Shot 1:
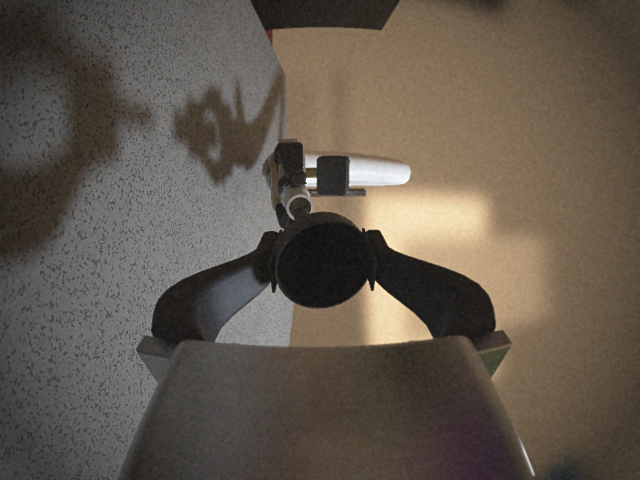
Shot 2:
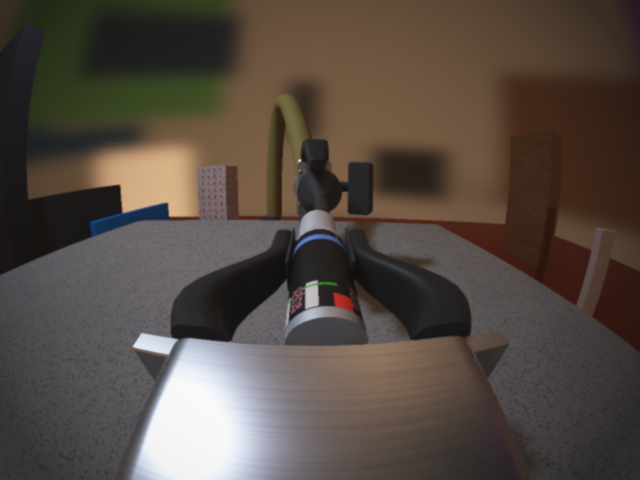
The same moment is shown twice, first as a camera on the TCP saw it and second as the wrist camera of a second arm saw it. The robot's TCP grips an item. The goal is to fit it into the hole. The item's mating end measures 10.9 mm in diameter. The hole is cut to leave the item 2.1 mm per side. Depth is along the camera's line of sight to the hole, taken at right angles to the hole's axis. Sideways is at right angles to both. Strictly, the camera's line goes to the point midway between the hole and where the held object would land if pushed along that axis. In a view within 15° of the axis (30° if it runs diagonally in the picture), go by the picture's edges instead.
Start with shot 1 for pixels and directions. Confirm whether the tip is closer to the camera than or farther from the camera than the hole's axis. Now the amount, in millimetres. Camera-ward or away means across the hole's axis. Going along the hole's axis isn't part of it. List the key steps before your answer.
Shot 1: tip at (300, 214), hole at (300, 207)
Shot 2: tip at (322, 215), hole at (317, 226)
Let g be the gap along the axis, d the offset away from shot 1's camera, and s the offset to the right in shot 1
s ≈ -1.4 mm
In shot 1 it looks 3.5 mm out along the axis: 0.32 g + 0.95 d + 0.01 s = 3.5
In shot 2 it looks 3.6 mm across the axis (right is positive): -0.9 d + 0.43 s = 3.6
Solving: g = 24.8 mm, d = -4.7 mm
Answer: Closer, 4.7 mm
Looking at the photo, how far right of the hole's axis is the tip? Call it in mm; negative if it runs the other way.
-1.4
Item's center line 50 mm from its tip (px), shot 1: (318, 252)
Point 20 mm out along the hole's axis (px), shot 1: (304, 217)
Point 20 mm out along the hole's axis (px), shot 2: (316, 213)
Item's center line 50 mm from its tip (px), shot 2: (319, 193)
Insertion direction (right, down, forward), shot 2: [0.04, 0.43, -0.90]
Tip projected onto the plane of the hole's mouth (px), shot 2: (324, 231)
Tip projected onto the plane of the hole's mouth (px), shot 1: (295, 202)
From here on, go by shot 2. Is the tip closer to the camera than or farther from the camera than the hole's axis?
Farther
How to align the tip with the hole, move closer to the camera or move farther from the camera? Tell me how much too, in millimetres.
Closer, 3.5 mm
